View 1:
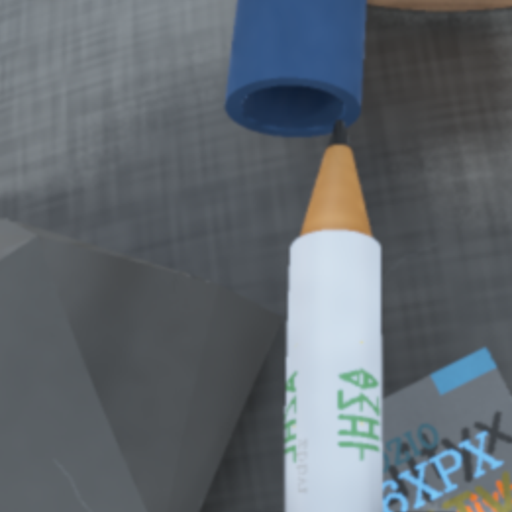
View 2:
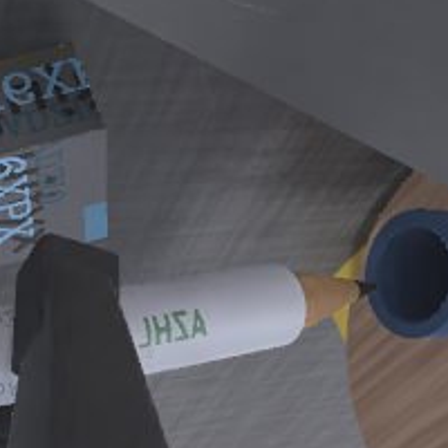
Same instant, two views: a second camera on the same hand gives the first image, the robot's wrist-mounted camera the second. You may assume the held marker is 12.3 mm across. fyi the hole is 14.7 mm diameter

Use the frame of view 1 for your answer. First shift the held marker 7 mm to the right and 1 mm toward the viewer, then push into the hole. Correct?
No. That move goes the wrong way. Swing the held marker's tail end 8 degrees away from the viewer, pivoting on its leading end. Move the held marker 7 mm to the left and 1 mm toward the viewer. Then guide it straight in.
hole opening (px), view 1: [292, 109]
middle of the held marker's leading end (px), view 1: [339, 121]
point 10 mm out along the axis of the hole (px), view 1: [288, 171]
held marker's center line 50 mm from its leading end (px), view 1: [333, 459]
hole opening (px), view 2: [412, 274]
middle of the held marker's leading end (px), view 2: [373, 286]
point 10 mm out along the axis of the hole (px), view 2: [364, 273]
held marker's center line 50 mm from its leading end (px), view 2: [116, 334]
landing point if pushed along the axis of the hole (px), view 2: [379, 286]
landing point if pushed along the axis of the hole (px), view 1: [340, 114]
